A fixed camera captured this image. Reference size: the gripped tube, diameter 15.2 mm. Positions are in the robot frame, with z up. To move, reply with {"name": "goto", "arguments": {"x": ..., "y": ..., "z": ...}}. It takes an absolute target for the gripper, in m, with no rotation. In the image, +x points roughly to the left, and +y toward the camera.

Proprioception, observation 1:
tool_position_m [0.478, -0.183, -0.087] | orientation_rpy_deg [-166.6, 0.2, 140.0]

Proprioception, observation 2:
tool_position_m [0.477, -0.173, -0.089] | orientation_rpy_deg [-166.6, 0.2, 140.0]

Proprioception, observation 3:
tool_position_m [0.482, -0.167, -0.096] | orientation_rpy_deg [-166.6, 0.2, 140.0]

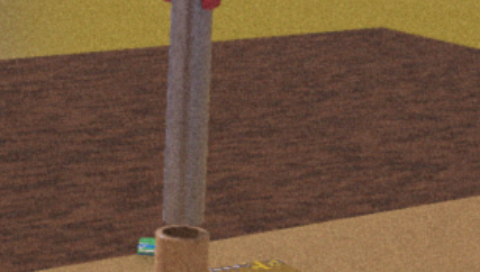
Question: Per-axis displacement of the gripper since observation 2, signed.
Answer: [0.005, 0.006, -0.007]
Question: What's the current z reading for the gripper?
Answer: -0.096
